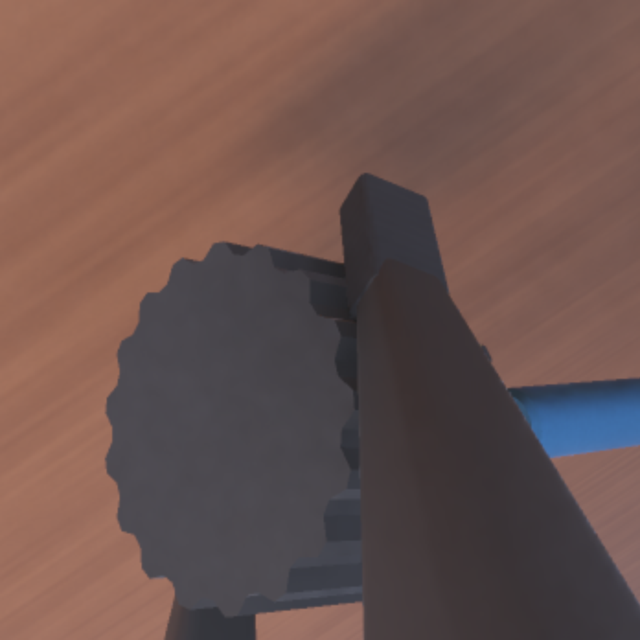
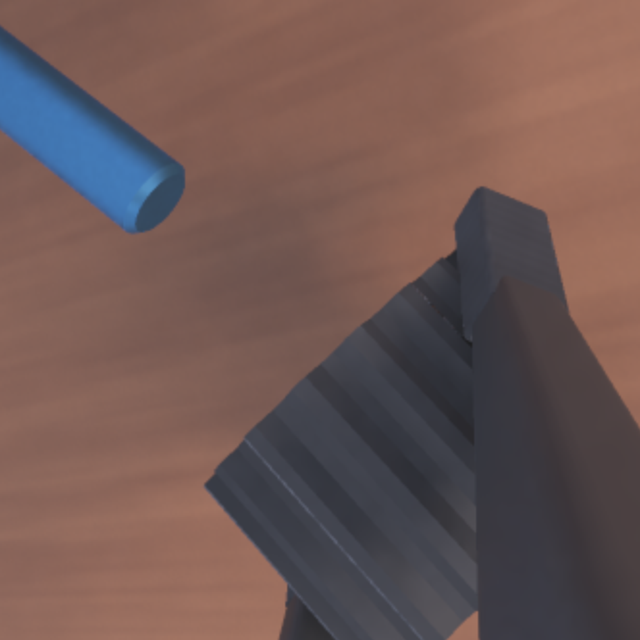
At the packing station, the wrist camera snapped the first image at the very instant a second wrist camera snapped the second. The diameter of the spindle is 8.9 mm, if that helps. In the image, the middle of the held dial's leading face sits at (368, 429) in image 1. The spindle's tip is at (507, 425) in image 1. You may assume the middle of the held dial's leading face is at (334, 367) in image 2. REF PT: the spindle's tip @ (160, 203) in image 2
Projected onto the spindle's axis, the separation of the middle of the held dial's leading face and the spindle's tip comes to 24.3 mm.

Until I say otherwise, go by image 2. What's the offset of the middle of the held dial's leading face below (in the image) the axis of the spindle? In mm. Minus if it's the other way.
2.0

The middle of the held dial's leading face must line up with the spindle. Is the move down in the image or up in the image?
Up

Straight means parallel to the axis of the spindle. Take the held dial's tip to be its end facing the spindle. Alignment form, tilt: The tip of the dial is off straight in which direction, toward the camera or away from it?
The tip is off straight by 6° toward the camera.

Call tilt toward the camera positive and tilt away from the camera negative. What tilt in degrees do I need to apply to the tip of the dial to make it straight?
-6°

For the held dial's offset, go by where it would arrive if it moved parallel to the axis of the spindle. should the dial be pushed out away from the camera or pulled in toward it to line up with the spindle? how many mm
pulled in toward the camera, 1.2 mm
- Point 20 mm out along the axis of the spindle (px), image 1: (386, 438)
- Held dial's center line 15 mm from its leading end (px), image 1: (269, 423)
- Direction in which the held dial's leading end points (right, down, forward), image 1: [0.74, 0.19, 0.65]
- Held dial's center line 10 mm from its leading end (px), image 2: (406, 445)
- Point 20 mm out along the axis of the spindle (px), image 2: (311, 321)
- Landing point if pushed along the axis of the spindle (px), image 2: (151, 221)
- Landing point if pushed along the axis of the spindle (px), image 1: (519, 414)
